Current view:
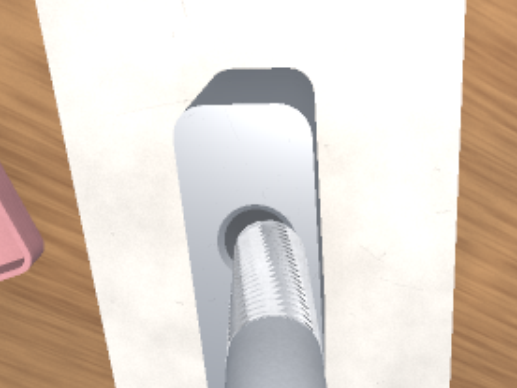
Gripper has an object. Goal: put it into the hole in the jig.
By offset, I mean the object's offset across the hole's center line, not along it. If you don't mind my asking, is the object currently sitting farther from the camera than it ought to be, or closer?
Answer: closer

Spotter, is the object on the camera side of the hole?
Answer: Yes

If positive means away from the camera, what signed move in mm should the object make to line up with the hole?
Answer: +7.8 mm

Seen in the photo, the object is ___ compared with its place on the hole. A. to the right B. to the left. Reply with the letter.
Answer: A

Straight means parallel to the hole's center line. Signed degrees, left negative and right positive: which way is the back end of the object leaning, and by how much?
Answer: +4°
